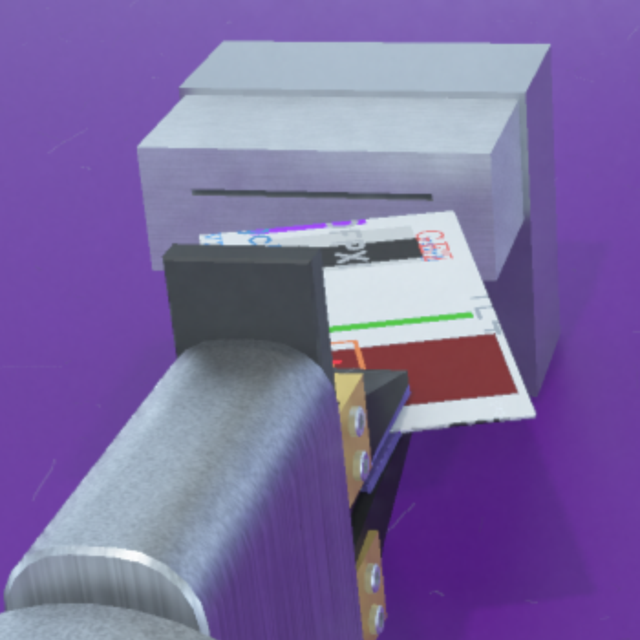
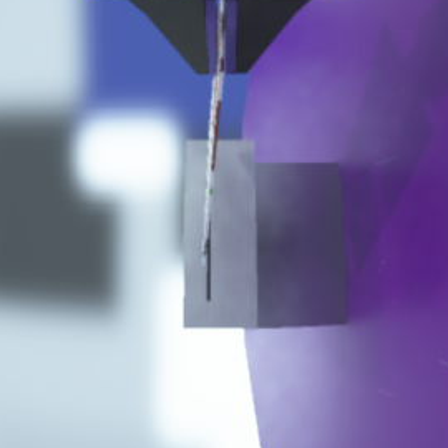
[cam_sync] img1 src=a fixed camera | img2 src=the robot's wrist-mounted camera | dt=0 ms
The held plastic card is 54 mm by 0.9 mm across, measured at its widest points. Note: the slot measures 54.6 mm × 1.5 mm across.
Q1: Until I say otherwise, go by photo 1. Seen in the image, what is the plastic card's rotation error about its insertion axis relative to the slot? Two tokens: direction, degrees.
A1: clockwise 2
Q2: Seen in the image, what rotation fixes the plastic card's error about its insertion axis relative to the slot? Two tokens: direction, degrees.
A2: anticlockwise 2
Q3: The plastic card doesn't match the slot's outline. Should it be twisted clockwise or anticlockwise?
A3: anticlockwise
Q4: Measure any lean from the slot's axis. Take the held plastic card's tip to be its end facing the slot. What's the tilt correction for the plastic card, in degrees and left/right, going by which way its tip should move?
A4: 21° right
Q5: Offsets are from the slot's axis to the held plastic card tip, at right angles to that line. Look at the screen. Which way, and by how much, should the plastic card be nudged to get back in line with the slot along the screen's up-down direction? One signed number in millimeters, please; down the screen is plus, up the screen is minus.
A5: +0.8 mm
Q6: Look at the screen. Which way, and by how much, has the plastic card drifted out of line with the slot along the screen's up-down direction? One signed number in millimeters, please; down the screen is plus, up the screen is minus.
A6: -0.8 mm
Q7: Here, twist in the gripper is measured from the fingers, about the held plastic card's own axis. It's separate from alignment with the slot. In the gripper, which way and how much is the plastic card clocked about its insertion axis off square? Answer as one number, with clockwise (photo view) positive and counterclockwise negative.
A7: 2°
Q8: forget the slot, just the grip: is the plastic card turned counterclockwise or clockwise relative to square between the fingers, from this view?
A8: clockwise
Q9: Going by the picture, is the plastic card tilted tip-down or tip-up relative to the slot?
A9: tip-up
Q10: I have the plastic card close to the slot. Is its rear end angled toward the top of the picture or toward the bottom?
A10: Bottom
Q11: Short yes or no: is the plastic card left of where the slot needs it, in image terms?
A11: No
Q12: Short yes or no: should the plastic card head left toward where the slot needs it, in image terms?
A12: Yes
